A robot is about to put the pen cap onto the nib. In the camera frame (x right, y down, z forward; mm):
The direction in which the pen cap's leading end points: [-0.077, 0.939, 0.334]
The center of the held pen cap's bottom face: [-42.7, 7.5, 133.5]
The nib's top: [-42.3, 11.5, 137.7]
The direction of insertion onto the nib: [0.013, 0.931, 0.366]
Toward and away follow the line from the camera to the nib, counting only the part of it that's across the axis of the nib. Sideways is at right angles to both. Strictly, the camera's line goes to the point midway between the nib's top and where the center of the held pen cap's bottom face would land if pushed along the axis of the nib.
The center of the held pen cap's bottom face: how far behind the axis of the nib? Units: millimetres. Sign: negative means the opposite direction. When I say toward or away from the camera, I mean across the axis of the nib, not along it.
-2.1

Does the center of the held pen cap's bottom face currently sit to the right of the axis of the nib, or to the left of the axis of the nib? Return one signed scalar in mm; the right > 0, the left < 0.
-1.2

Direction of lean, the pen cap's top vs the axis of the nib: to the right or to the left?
Right
